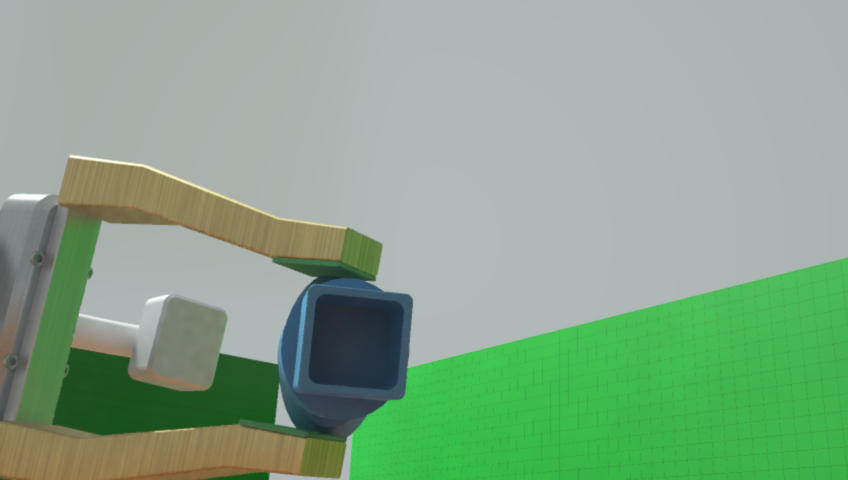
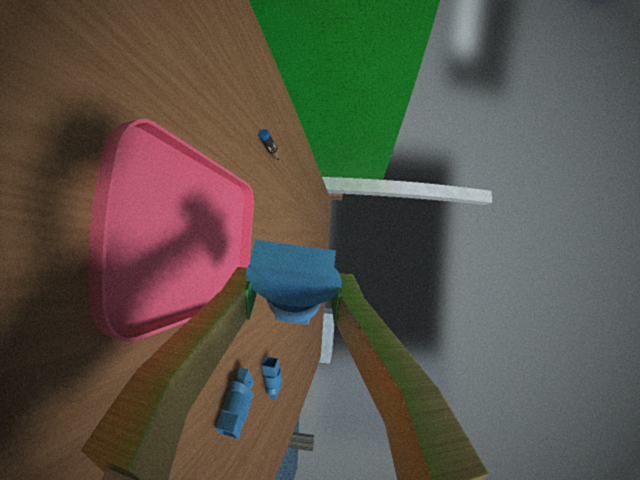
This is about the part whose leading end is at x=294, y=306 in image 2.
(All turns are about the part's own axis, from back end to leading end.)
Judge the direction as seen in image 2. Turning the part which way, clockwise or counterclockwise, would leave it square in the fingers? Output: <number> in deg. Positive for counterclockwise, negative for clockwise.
+5

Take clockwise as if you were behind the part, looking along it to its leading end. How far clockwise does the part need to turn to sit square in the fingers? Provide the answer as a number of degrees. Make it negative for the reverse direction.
-5

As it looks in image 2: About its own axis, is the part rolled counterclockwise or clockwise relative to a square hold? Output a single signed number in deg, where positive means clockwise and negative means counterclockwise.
+5
